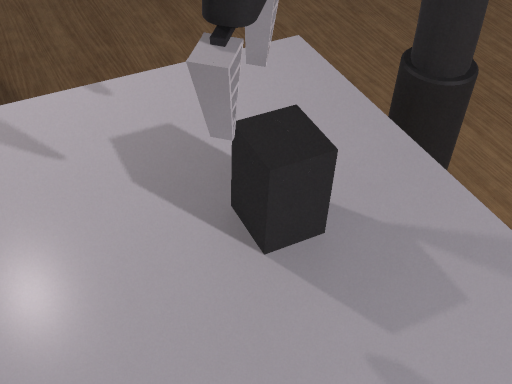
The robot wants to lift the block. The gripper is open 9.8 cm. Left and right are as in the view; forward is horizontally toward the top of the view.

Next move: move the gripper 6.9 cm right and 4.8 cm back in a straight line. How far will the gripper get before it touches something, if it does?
All the way
